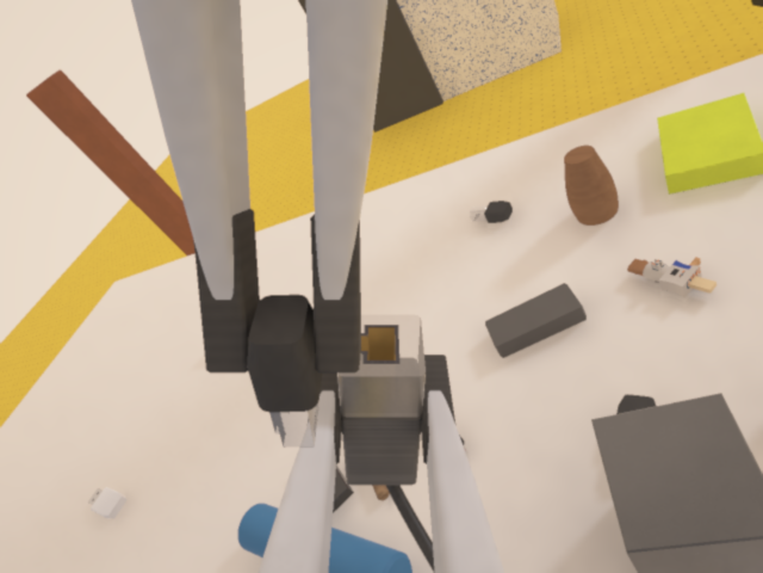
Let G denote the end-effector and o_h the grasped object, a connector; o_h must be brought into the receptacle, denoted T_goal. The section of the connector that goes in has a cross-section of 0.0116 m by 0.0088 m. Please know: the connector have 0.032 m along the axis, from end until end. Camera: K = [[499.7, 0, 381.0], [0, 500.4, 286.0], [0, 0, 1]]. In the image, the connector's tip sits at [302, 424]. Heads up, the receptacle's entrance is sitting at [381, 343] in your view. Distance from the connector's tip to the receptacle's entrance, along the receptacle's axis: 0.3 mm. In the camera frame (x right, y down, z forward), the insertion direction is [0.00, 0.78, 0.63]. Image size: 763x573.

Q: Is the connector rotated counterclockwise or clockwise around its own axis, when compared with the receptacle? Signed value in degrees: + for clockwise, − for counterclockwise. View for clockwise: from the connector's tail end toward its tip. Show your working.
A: Across its tip, its midline runs from [282, 424] to [322, 424]
Matched to the receptacle, that would run from [282, 424] to [322, 424]
So it's rolled about 0°
Answer: 0
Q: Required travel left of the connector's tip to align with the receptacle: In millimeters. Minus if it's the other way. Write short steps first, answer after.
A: Tip at [302, 424], receptacle at [381, 343]
Gap along the axis ≈ 0.3 mm
Pushed straight in, it lands at [302, 425]
Its miss has a component of 83.9 px left
Scale that way ≈ 4.18 px/mm
Offset = 83.9 / 4.18 = 20.1 mm
Answer: -20.1
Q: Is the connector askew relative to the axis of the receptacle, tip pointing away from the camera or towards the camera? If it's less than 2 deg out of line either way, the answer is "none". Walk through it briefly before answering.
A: If it were straight, the connector would be seen about 37° from end-on
It's seen about 36° from end-on
Its tail end leans 37 - 36 = 1° towards the camera, so its tip points away from the camera
Answer: none
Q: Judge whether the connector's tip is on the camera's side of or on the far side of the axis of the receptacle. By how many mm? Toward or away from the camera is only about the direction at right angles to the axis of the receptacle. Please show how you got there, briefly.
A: Tip at [302, 424], receptacle at [381, 343]
Gap along the axis ≈ 0.3 mm
Pushed straight in, it lands at [302, 425]
Its miss has a component of 74.4 px towards the camera
Scale that way ≈ 3.21 px/mm
Offset = 74.4 / 3.21 = 23.2 mm
Answer: 23.2 mm to the camera's side
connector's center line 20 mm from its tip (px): [289, 363]
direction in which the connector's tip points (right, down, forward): [0.03, 0.77, 0.64]
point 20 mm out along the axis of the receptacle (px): [381, 283]
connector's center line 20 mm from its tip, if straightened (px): [292, 362]
